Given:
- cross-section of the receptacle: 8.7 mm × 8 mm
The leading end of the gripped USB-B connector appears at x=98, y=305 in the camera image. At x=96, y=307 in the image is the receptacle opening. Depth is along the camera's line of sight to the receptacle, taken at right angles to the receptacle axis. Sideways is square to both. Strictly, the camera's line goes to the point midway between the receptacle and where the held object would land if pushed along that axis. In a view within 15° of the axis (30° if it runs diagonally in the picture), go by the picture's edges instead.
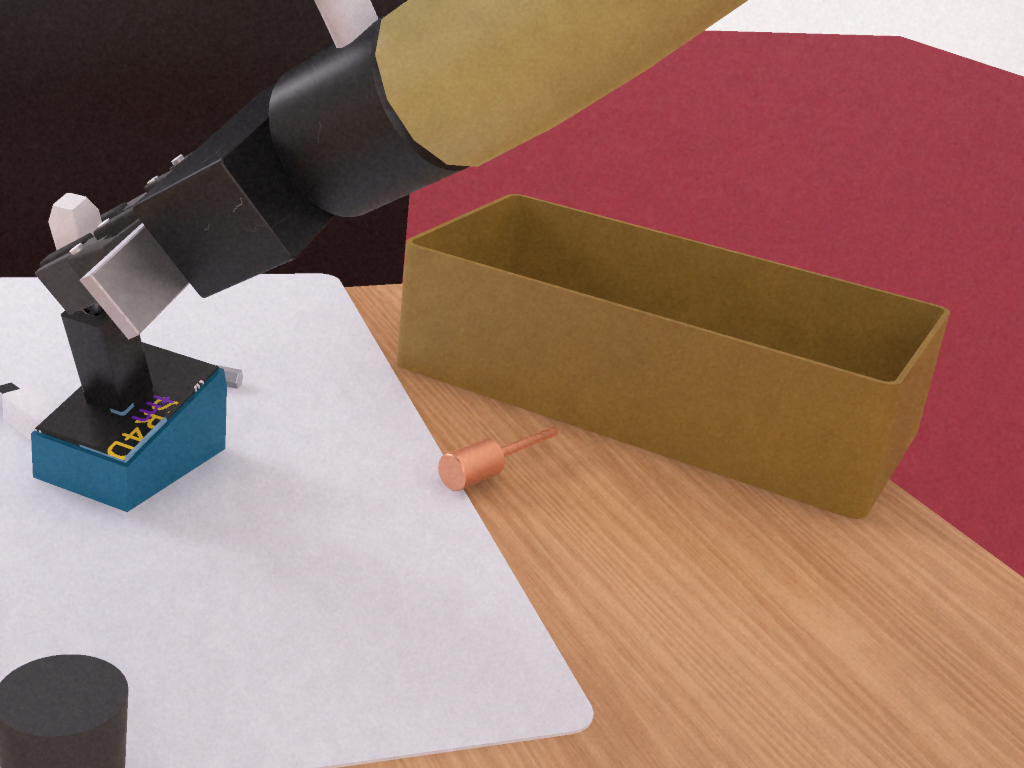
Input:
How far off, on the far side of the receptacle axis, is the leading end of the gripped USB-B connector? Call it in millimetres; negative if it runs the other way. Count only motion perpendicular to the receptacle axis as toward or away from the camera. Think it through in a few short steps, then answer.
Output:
Leading end at x=98, y=305, receptacle at x=96, y=307
Gap along the axis ≈ 1.4 mm
Pushed straight in, it lands at x=98, y=308
Its miss has a component of 1.5 px toward the camera
Scale that way ≈ 1.59 px/mm
Offset = 1.5 / 1.59 = 0.9 mm
=> -0.9

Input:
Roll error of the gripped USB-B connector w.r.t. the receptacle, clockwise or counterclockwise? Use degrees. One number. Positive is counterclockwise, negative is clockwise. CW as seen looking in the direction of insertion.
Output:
3
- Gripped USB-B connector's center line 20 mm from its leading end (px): x=85, y=260
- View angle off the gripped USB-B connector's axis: 55 degrees
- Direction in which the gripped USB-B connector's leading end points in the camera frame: [0.01, 0.76, 0.65]
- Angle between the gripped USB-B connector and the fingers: 56 degrees
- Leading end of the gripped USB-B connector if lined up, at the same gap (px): x=95, y=304
